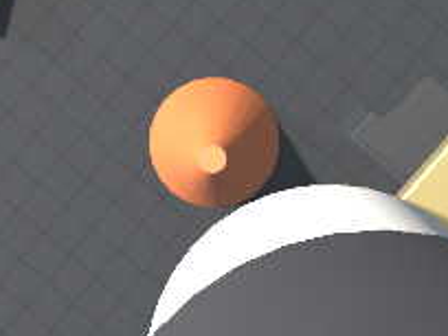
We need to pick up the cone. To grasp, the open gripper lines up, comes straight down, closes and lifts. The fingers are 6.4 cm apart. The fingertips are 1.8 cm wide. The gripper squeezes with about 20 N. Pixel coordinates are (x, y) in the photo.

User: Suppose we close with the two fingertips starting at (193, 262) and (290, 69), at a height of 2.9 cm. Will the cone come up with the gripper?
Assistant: Yes.
